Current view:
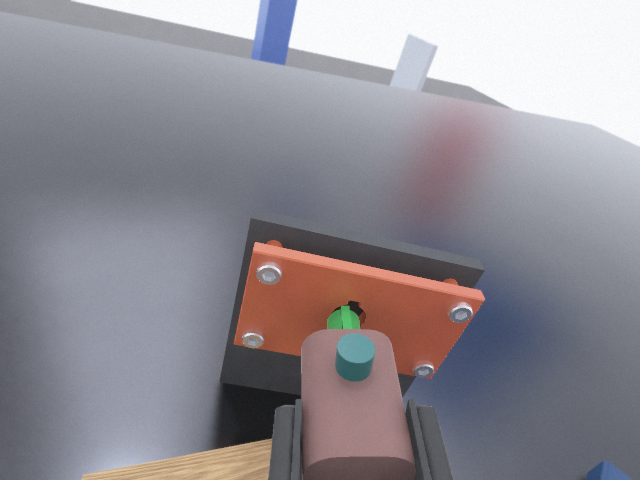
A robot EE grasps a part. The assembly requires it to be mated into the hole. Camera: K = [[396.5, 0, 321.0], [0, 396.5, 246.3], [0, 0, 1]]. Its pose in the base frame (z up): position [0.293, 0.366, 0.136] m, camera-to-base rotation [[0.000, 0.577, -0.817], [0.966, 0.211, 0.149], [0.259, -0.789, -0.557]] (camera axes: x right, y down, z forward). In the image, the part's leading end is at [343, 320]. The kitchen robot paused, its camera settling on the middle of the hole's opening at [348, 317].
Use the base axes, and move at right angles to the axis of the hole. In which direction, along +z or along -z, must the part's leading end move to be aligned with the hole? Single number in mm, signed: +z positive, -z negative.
0
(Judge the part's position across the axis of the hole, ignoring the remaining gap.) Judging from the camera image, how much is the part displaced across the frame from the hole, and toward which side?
2 mm toward the left
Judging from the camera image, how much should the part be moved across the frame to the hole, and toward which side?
2 mm toward the right
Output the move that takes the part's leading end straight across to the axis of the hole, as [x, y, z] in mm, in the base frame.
[0.0, 1.6, 0.0]
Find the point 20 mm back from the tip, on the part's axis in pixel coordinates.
[349, 378]
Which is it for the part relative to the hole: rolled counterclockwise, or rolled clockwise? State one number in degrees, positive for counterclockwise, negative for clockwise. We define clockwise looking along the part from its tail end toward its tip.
12
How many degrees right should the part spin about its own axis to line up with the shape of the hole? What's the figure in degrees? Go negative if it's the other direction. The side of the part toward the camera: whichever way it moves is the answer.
12
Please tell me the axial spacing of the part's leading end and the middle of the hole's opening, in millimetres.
1
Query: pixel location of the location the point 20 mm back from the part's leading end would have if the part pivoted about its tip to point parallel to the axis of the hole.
[346, 378]
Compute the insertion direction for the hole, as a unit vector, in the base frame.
[-1.00, 0.00, 0.00]
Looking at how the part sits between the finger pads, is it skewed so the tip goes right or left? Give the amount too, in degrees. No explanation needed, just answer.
2° left
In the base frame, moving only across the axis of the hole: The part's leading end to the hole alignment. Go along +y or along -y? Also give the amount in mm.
2 mm +y
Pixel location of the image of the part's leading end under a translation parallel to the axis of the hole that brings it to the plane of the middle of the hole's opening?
[342, 316]
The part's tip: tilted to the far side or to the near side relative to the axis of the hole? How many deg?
0°
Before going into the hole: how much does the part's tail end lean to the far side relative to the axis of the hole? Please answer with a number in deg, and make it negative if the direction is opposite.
0
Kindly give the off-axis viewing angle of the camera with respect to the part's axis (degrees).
46
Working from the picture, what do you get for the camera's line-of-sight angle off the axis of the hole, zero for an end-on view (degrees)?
45
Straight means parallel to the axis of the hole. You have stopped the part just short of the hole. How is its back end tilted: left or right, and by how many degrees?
Right, 2°
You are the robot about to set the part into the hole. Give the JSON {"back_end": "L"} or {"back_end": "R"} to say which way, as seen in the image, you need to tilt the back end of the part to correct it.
{"back_end": "L"}
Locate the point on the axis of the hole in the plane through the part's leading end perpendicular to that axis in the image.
[348, 321]
